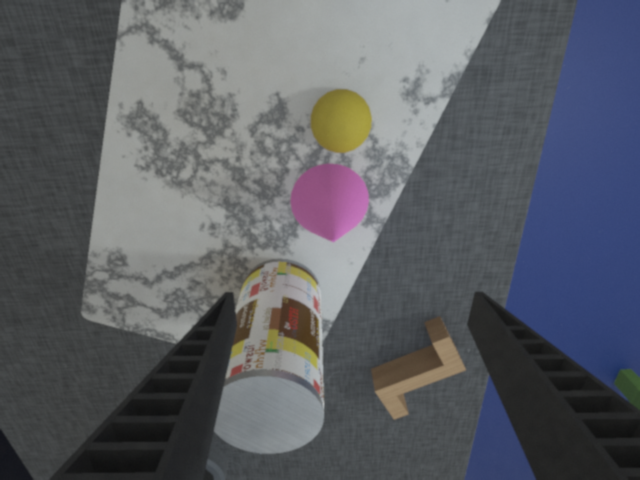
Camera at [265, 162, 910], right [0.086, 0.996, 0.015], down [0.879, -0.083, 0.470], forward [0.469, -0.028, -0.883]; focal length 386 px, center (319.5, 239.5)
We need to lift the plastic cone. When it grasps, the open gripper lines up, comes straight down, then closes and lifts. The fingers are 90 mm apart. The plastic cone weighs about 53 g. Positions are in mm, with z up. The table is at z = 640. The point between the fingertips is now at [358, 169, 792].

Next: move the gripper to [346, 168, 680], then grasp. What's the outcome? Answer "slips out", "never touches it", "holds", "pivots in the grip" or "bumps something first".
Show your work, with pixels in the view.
Open fingertips: [262, 180] and [406, 180]
Their height above the table: 40 mm
Way in: clear.
Between the pads: nothing. They close 11 mm to the side of it.
Answer: never touches it

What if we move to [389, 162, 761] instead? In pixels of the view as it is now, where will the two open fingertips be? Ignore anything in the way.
[245, 320] and [428, 319]

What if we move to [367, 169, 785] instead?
[242, 314] and [462, 314]
